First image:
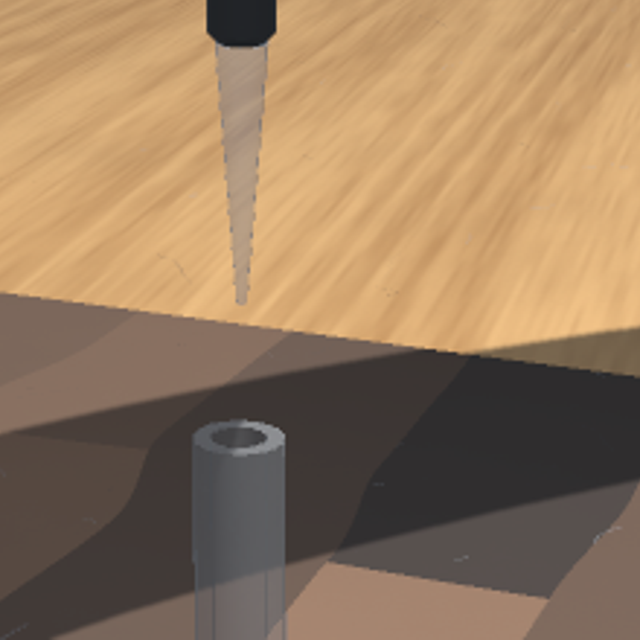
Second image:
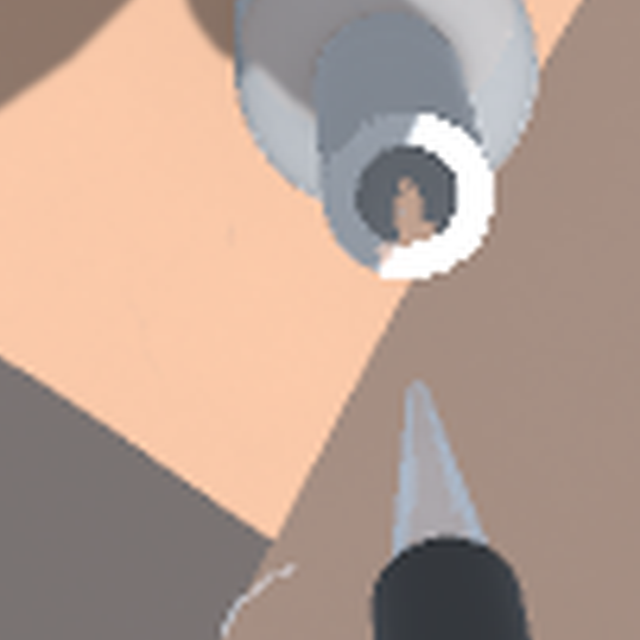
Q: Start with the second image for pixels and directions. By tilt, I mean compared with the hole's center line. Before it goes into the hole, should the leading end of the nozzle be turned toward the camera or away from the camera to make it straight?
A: away

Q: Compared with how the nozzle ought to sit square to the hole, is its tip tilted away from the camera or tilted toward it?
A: Toward it

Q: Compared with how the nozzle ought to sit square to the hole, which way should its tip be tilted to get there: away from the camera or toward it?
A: Away from the camera

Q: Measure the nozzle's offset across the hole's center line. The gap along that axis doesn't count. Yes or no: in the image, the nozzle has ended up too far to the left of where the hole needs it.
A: Yes

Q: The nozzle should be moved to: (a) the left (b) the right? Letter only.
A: b

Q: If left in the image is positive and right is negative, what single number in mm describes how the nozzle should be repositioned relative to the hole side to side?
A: -1.1 mm

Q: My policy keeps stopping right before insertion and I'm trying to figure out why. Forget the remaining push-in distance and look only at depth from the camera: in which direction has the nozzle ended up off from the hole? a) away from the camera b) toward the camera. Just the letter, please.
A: a
